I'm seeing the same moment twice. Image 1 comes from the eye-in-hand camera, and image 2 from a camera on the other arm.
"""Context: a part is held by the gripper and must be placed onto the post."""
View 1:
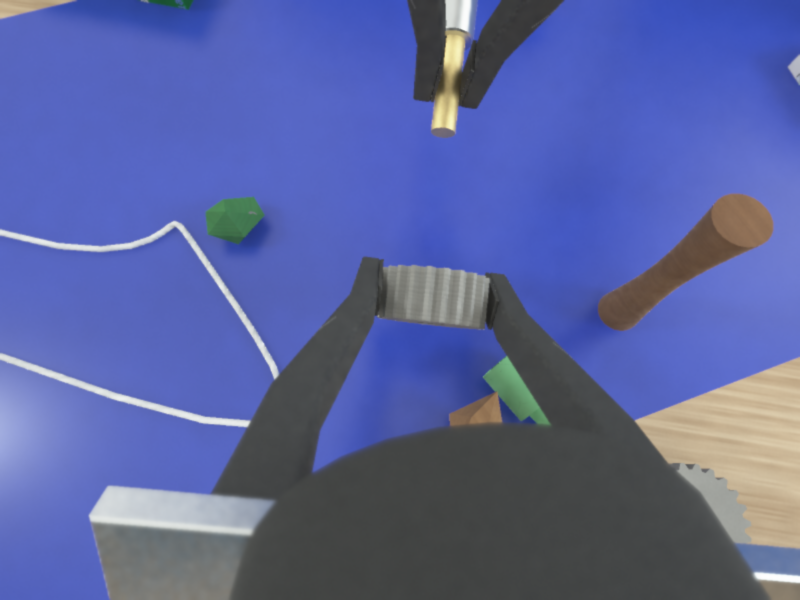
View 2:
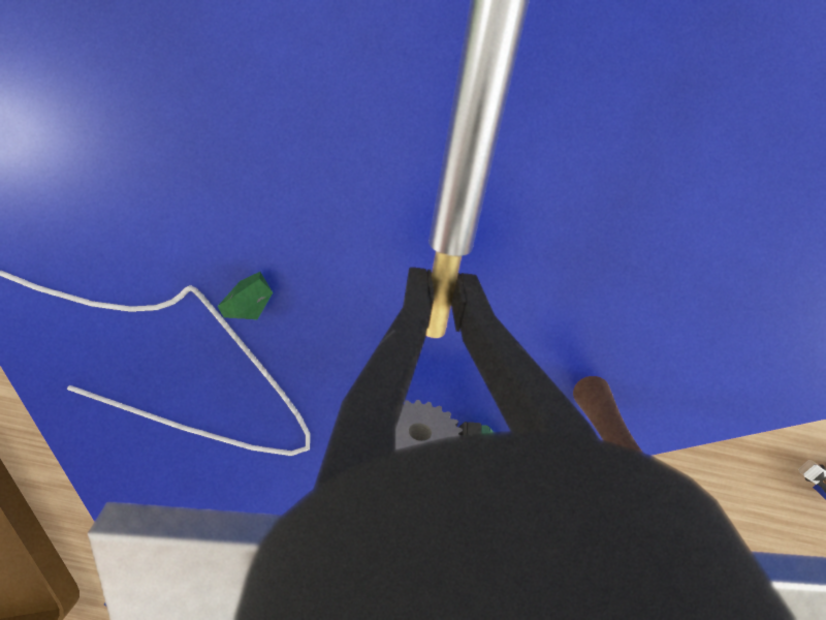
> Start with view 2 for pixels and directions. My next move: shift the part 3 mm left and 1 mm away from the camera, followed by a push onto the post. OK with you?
Yes. It's already straight, so go ahead.
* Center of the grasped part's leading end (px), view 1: (435, 274)
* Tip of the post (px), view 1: (443, 132)
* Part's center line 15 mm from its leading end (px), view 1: (430, 319)
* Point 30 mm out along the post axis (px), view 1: (433, 217)
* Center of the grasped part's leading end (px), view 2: (420, 431)
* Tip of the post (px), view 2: (433, 330)
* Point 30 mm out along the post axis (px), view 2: (420, 392)
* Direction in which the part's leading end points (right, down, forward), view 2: [0.13, -0.82, -0.56]
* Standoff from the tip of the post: 50 mm
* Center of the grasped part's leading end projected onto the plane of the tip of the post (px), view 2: (440, 334)
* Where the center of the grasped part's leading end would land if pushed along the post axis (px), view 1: (451, 131)

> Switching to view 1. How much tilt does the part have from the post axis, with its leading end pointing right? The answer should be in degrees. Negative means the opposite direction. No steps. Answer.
0

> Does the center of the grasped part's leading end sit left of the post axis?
No

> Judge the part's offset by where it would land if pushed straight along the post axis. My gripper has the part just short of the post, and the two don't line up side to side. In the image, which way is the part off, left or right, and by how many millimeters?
Right, 3 mm
